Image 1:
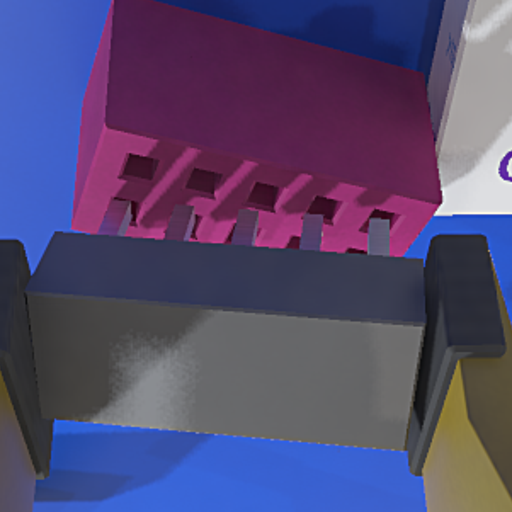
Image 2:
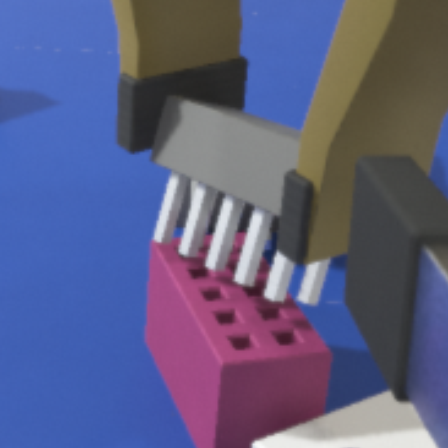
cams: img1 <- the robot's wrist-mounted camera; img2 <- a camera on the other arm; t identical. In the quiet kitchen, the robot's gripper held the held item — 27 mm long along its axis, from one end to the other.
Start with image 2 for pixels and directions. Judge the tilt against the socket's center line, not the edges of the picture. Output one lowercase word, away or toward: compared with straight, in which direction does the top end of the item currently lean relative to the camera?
away
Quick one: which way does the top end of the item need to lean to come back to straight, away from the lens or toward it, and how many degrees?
Toward the lens, 19°
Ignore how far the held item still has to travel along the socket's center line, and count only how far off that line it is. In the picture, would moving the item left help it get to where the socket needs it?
No
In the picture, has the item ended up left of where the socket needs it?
Yes
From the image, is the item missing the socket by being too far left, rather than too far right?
Yes
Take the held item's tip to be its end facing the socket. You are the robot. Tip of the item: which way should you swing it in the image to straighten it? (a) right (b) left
a
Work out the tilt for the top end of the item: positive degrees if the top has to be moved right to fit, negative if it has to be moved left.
-10°
